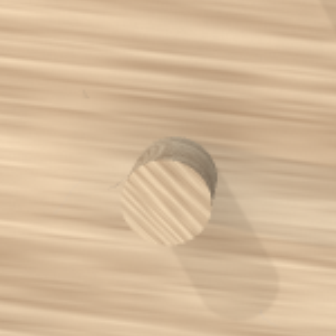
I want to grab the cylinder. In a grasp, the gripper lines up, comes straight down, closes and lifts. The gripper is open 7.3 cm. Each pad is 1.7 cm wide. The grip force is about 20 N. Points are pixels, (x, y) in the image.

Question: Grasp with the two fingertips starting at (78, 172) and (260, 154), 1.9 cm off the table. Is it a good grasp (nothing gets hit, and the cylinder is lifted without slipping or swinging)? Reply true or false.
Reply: true
